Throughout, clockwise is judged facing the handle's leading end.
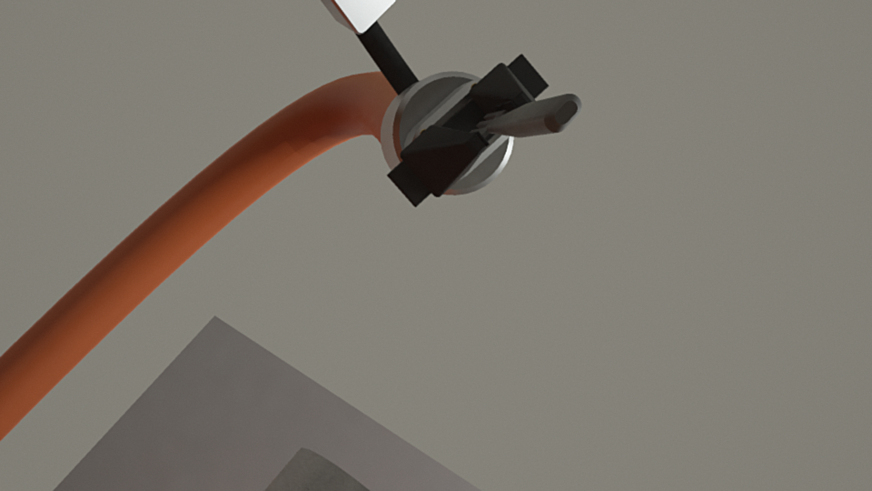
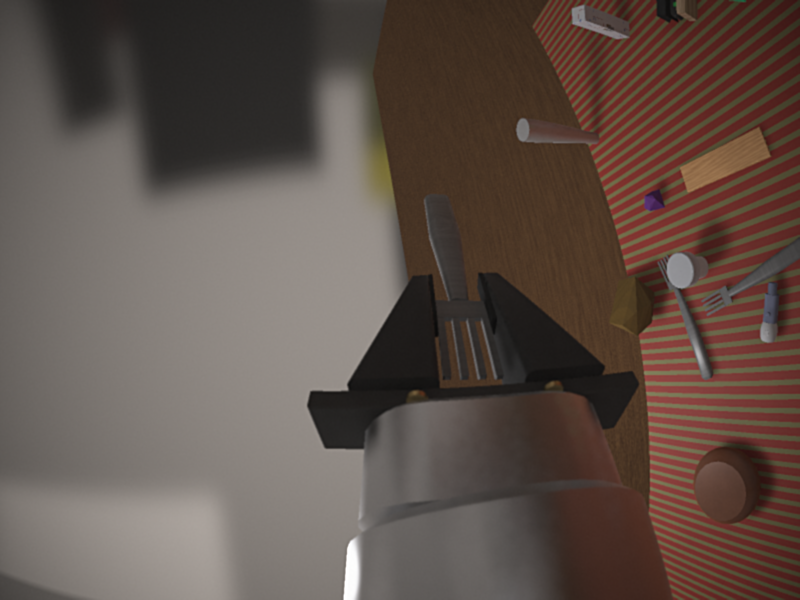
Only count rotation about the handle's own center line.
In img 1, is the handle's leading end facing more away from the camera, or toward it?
Toward
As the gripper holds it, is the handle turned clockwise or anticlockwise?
Anticlockwise
